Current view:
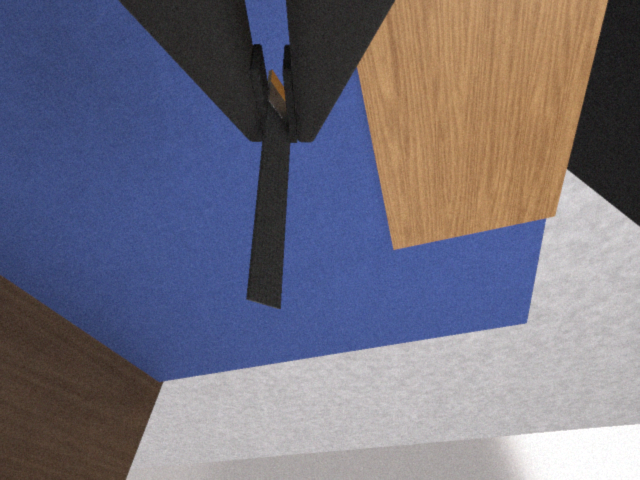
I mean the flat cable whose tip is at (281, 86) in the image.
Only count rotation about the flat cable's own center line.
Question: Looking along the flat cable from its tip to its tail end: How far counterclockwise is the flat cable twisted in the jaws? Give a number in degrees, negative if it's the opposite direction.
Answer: -25
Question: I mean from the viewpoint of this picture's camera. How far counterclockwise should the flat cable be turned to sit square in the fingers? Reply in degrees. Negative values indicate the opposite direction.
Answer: -25
